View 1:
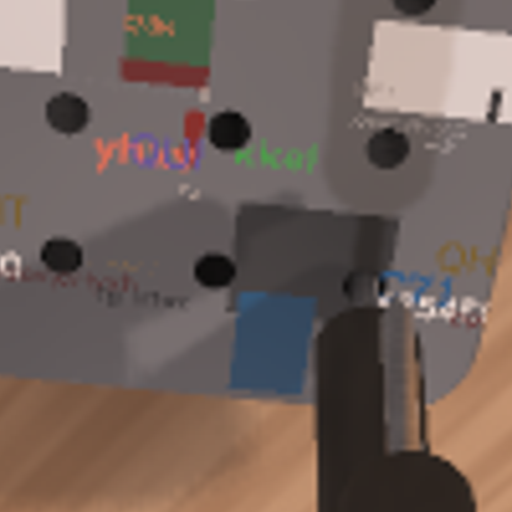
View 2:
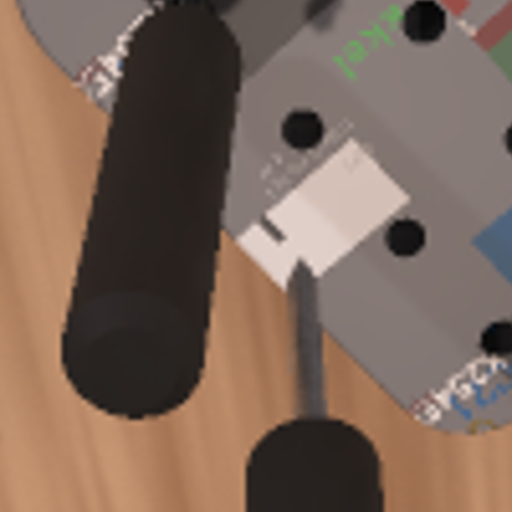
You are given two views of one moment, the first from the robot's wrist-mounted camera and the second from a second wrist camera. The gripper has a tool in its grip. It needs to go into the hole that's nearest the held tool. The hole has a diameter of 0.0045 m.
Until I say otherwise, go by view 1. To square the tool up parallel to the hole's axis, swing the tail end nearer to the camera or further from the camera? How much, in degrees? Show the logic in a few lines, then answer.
Tip at (395,295)
30 mm back along its center line: (405,482)
If it were straight, that would be at (410,504)
The difference has a component of 21.3 px nearer to the camera
At about 9.18 px/mm, that's 21.3 / 9.18 = 2.3 mm
Its tail end leans asin(2.3 / 30) = 4° that way, so its tip points further from the camera
So: further, 4°
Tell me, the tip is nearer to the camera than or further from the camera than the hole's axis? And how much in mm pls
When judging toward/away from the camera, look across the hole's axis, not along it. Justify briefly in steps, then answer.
View 1: tip at (395,295), hole at (387,148)
View 2: tip at (300,259), hole at (302,129)
Let g be the gap along the axis, d the offset away from view 1's camera, and s the offset to the right in view 1
s ≈ -0.2 mm
In view 1 it looks 12.9 mm out along the axis: 0.52 g + 0.86 d = 12.9
In view 2 it looks 11.5 mm out along the axis: 0.43 g - 0.46 d + 0.78 s = 11.5
Solving: g = 26.2 mm, d = -0.8 mm
So: nearer, 0.8 mm
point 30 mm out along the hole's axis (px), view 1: (400,326)
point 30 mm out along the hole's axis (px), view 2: (291,276)
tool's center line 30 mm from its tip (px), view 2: (311,446)
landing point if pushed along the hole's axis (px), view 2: (310,132)
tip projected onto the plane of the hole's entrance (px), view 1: (385,141)
